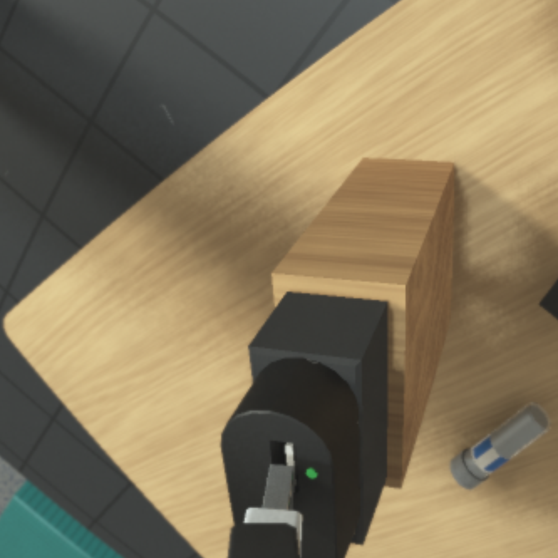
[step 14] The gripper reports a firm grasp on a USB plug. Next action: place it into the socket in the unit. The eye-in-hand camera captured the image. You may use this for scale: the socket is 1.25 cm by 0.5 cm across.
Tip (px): (281, 487)
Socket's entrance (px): (284, 467)
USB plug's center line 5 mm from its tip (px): (278, 506)
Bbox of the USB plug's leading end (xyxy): [269, 463, 294, 510]
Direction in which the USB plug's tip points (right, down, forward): [0.13, -0.51, 0.85]

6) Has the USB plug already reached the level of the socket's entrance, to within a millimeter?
Yes
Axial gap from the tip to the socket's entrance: 0.6 mm
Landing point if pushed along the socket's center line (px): (283, 485)
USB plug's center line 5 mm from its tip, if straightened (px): (272, 505)

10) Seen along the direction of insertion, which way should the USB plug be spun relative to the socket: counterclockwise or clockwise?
It should be spun counterclockwise.

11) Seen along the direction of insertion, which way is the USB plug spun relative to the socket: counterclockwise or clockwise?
It's spun clockwise.

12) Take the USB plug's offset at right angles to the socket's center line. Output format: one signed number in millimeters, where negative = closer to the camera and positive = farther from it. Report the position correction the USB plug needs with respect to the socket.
-4.5

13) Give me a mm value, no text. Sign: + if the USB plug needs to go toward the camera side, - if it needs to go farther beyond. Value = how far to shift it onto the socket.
4.5
